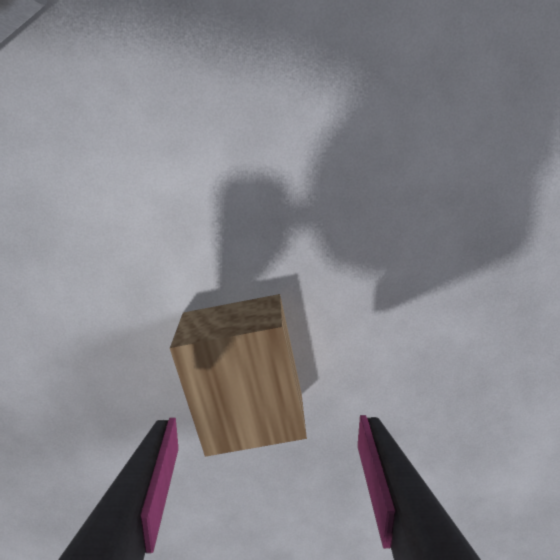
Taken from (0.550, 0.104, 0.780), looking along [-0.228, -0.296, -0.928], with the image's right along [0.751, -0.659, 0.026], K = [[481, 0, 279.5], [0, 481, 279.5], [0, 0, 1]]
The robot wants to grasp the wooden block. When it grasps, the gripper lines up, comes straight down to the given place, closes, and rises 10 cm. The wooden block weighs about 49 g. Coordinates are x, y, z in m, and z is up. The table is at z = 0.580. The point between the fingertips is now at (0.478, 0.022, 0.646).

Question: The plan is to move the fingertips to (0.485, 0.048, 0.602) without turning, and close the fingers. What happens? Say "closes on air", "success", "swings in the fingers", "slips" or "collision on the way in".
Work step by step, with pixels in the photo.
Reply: Open fingertips: (163, 311) and (314, 310)
Their height above the table: 0.022 m
Way in: clear.
The fingers overlap it by 0.011 m from their tips.
They meet a corner or a slope.
That's too steep for friction to hold.
Answer: slips

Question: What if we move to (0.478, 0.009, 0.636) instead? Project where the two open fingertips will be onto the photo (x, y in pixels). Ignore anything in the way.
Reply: (207, 435) and (374, 432)

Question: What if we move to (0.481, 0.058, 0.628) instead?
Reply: (118, 332) and (294, 331)

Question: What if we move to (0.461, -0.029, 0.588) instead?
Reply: (250, 433) and (375, 432)

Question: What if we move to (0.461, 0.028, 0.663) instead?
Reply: (119, 486) and (316, 483)
